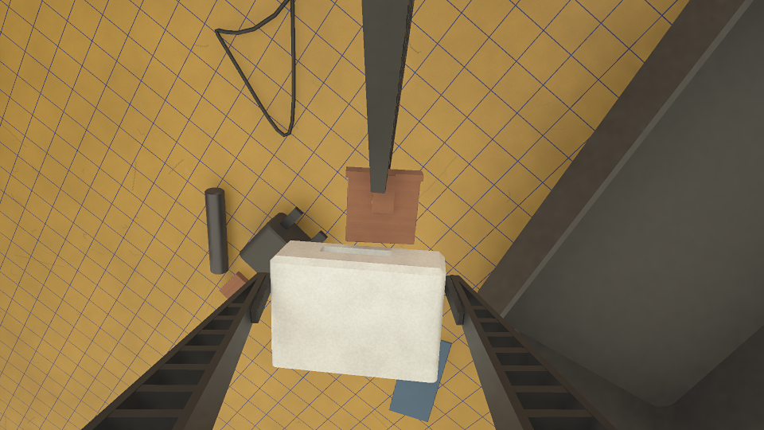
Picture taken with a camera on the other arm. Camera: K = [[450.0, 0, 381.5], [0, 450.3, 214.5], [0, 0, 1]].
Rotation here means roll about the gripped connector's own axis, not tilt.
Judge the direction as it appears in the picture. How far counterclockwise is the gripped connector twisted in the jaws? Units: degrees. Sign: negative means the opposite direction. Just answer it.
8

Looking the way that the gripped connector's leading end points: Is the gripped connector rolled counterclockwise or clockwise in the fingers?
counterclockwise
